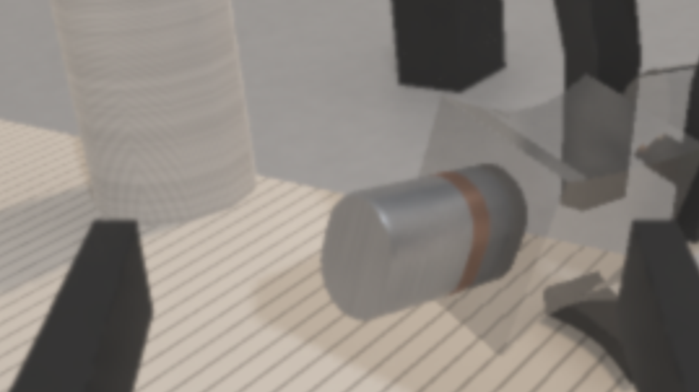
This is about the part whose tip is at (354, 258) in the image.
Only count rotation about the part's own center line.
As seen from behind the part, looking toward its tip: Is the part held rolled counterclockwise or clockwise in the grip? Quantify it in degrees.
17 deg counterclockwise
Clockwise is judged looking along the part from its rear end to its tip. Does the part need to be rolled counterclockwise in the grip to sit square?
no
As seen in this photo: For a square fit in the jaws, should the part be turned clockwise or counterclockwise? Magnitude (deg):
17 deg counterclockwise
